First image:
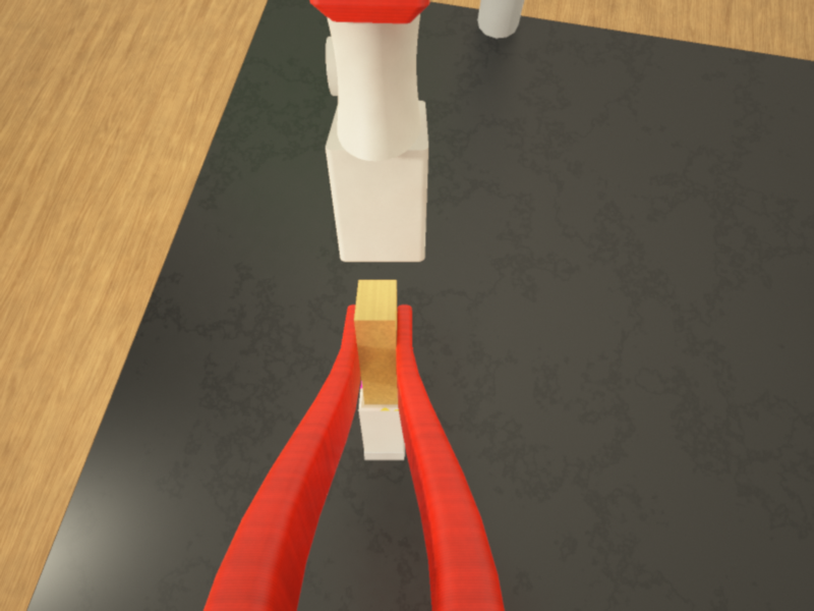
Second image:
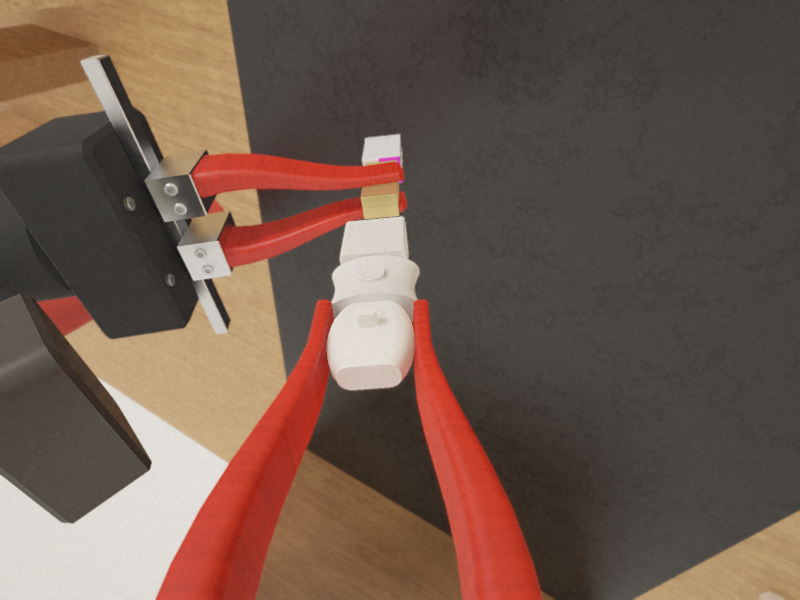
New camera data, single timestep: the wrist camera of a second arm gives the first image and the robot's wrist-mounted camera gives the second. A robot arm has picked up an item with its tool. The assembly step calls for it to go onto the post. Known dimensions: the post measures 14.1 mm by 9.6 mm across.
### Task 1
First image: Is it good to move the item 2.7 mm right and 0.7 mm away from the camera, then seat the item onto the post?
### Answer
No. That move goes the wrong way. Shift the item 2.7 mm left and 0.7 mm away from the camera. Then slide it straight on.
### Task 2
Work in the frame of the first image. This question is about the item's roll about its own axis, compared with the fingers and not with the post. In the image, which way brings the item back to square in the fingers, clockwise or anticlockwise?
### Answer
clockwise
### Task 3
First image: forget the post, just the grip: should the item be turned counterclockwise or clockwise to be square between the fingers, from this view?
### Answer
clockwise
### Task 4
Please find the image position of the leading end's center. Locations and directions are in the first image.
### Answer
(384, 231)
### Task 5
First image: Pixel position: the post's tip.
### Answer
(376, 299)
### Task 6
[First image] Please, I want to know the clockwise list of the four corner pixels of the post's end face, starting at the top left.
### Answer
(358, 279), (396, 279), (395, 320), (354, 320)
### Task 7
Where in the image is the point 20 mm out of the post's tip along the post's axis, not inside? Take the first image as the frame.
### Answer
(371, 231)
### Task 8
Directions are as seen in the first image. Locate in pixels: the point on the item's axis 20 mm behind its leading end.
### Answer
(380, 138)
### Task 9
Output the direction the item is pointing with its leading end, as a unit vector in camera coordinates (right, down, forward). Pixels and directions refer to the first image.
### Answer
[0.00, 0.71, 0.70]
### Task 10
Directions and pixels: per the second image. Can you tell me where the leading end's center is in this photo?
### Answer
(378, 238)
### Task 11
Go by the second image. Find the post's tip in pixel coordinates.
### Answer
(380, 206)
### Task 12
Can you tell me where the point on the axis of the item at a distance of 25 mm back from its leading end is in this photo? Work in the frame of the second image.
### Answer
(375, 278)
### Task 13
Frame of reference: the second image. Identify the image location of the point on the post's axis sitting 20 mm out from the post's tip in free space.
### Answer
(378, 231)
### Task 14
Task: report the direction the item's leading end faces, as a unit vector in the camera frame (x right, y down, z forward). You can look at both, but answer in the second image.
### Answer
[-0.01, -0.62, 0.79]
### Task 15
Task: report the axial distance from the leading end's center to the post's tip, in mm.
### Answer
20.3
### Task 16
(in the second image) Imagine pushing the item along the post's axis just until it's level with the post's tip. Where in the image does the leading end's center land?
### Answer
(379, 213)
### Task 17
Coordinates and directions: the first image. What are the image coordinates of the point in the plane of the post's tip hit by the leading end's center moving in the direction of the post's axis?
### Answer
(387, 300)
